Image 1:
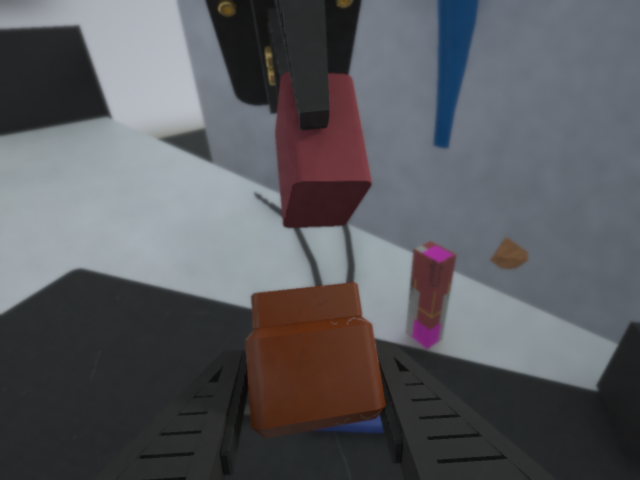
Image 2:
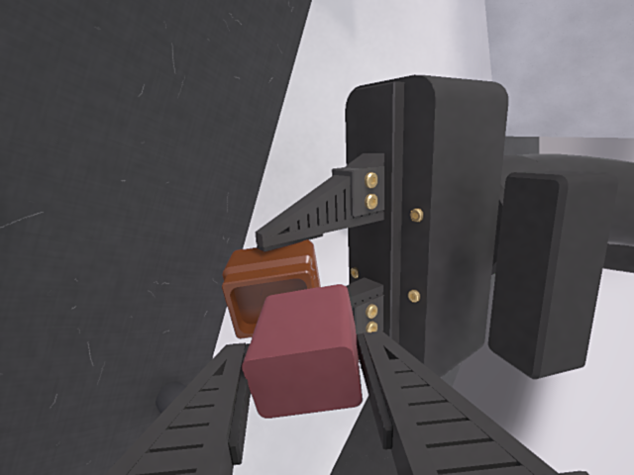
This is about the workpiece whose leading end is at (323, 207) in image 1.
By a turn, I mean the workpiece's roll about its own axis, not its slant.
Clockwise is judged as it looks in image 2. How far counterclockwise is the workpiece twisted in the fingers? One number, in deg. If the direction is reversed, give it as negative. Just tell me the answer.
+9
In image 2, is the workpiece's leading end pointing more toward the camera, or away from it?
away
